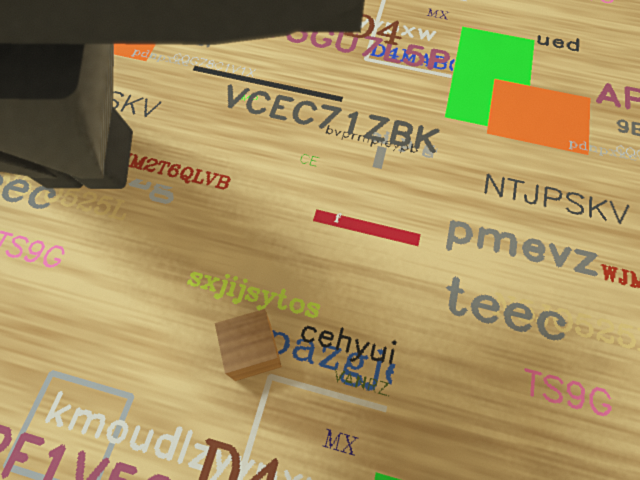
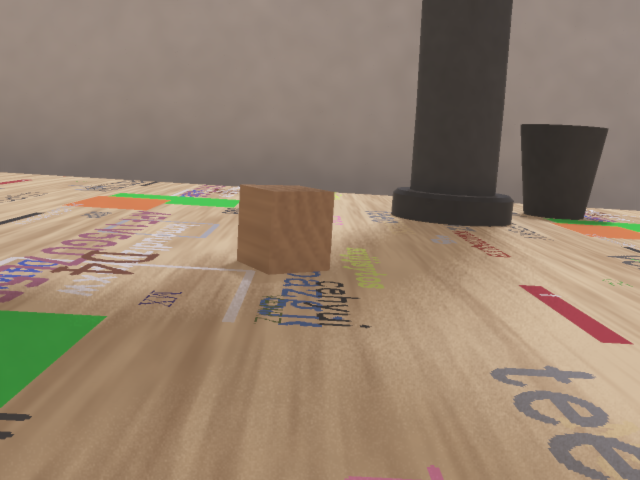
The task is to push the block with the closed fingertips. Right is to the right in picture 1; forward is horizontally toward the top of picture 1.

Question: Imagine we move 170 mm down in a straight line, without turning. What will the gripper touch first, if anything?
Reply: The block
